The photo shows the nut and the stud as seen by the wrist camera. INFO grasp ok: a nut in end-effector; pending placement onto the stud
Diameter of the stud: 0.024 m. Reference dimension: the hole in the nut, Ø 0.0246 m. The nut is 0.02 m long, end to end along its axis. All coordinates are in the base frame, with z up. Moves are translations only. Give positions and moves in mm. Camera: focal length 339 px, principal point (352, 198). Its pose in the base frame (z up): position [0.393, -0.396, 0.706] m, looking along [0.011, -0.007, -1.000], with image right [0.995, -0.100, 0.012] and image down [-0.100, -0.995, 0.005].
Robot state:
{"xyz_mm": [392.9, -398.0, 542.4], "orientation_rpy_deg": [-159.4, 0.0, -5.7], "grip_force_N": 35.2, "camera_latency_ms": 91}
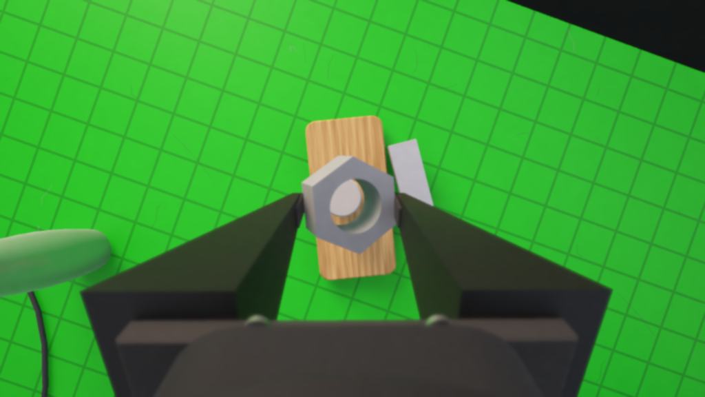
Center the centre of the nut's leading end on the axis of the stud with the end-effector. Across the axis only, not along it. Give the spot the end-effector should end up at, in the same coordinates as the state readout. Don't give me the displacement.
[392.7, -396.3, 542.4]
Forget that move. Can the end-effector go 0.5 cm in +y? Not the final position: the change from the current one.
[0.0, 5.0, 0.0]
